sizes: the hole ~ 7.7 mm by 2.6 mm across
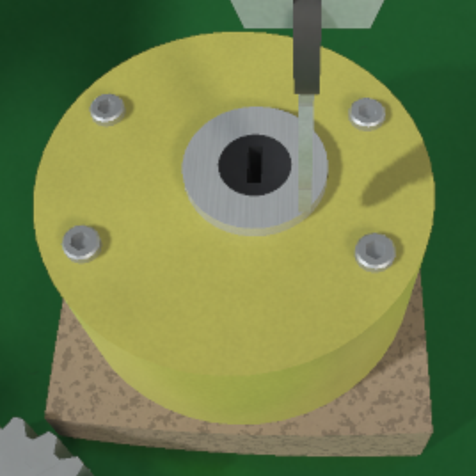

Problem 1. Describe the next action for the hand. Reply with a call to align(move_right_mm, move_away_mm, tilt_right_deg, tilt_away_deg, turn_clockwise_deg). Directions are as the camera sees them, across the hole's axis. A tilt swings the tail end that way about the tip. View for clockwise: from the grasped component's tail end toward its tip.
align(-8.1, 13.5, 0, -5, 0)

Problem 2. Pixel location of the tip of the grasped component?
(304, 206)

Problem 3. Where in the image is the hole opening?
(254, 164)

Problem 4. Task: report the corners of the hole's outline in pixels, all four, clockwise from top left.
(248, 146), (262, 146), (261, 183), (246, 182)

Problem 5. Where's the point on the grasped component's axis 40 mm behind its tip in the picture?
(306, 18)

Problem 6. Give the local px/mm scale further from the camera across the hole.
4.7

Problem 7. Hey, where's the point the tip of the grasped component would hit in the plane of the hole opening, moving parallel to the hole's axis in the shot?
(304, 229)
